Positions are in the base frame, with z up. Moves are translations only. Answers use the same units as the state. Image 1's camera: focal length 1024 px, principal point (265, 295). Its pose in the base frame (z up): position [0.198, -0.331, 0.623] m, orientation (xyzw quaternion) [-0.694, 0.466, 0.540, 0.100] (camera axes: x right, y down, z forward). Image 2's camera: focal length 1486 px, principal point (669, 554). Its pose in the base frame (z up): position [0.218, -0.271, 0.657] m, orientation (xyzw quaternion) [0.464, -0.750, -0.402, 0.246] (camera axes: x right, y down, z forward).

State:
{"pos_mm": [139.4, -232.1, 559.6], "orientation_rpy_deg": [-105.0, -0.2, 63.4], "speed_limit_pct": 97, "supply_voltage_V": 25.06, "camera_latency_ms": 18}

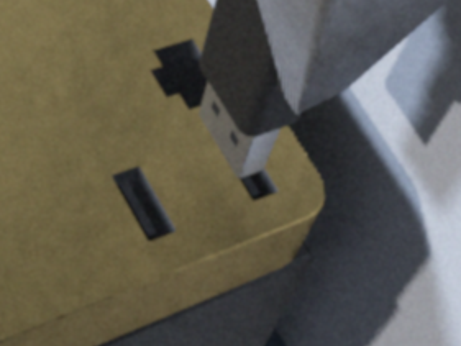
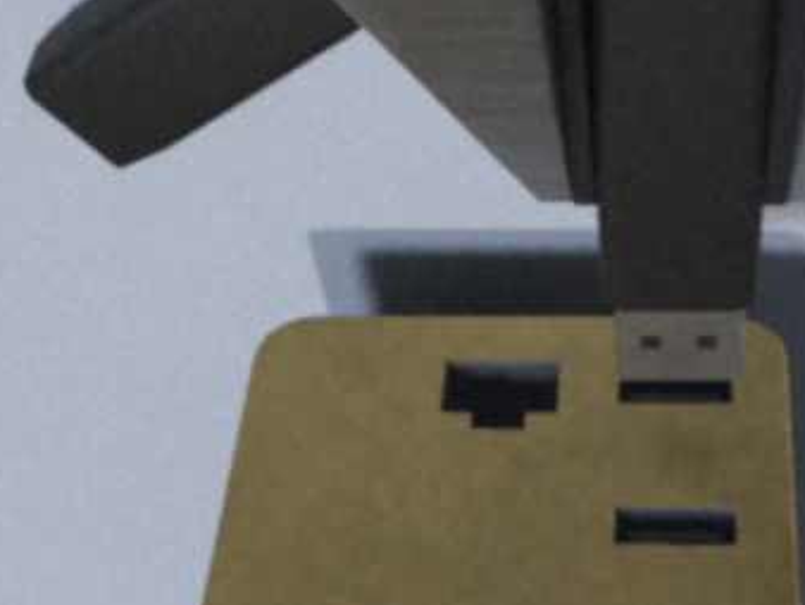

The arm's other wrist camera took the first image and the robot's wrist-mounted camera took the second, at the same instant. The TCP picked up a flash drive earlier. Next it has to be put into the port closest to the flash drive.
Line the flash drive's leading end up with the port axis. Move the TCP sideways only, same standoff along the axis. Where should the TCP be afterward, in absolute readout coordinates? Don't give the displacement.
[139.5, -231.9, 554.3]

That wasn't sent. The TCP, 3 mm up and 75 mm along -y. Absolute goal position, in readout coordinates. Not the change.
[139.4, -307.1, 562.6]
